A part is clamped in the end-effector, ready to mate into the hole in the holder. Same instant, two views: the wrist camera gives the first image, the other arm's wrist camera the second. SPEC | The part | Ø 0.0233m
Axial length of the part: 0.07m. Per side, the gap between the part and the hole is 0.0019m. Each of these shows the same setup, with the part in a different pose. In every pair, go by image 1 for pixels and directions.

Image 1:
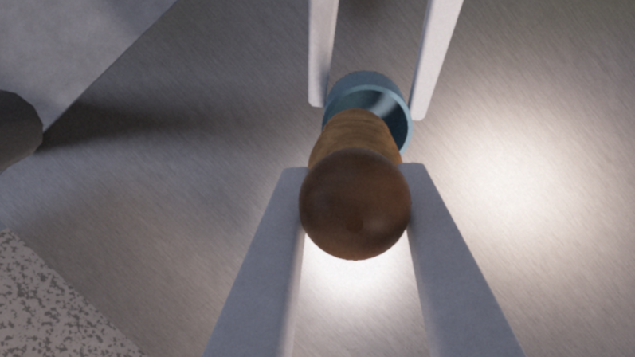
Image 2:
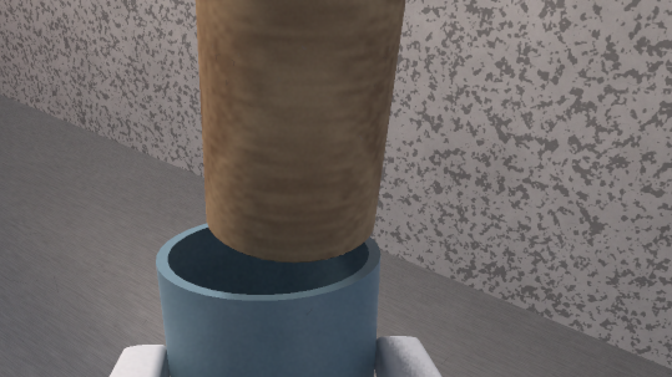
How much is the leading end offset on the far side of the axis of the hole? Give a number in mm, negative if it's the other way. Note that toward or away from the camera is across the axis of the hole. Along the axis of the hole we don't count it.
3

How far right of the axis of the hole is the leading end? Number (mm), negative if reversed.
-4

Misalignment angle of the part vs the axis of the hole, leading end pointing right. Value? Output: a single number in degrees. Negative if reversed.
0

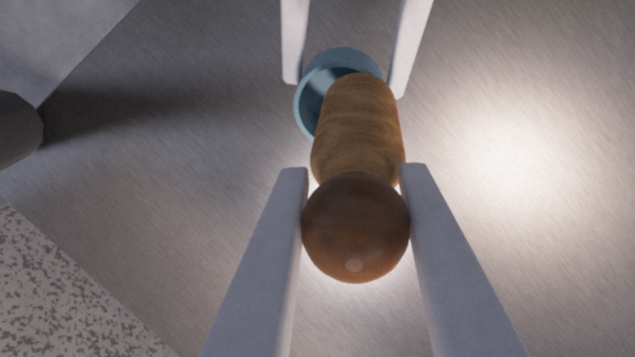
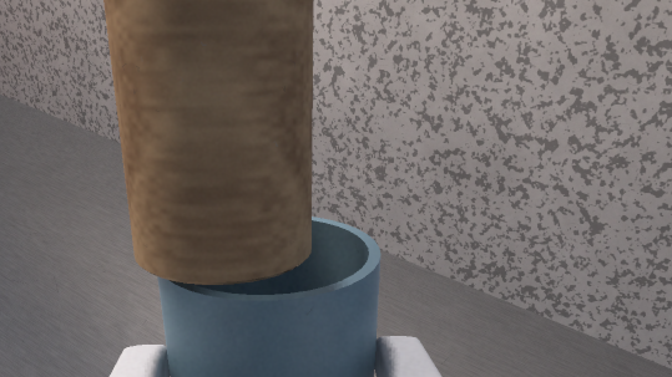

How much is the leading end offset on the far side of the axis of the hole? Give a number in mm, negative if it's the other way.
-1

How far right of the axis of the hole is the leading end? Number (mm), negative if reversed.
6

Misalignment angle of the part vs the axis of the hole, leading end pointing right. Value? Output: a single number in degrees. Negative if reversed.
1

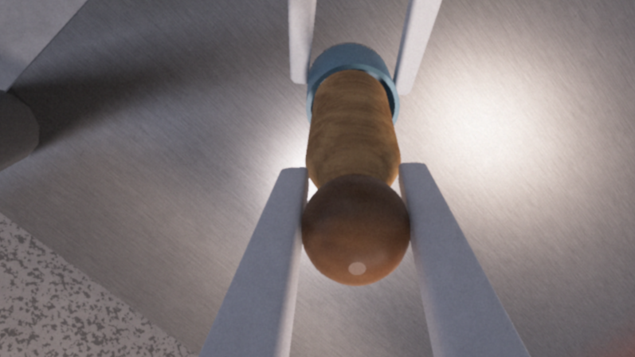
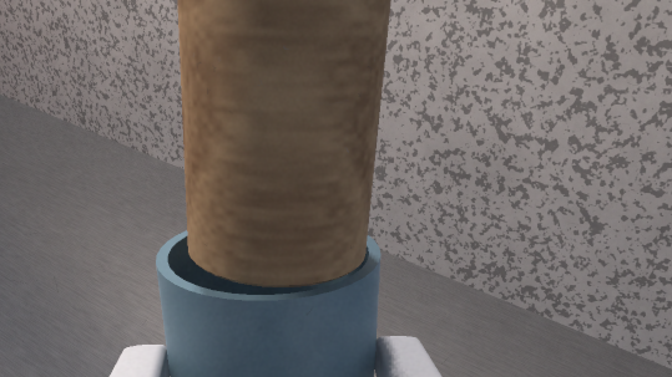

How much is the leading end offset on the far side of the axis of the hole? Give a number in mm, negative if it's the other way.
-2

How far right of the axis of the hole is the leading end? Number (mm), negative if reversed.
-1

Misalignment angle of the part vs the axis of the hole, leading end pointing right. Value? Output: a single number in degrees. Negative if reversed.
3

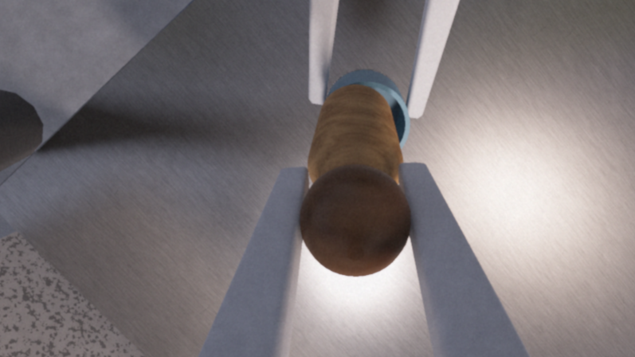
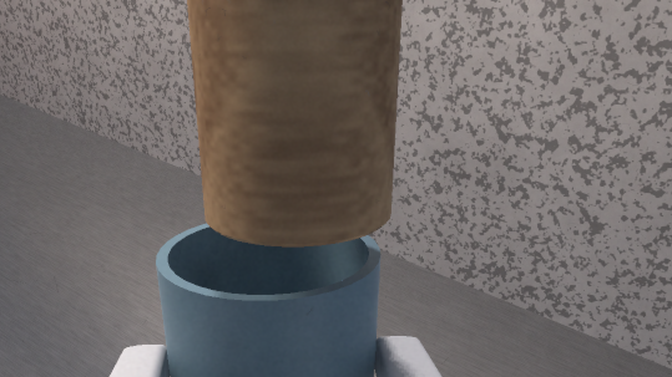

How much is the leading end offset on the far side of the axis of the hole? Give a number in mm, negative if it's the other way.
-4

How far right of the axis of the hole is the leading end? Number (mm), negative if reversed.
-3

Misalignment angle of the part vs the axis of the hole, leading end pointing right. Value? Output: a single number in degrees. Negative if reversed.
0
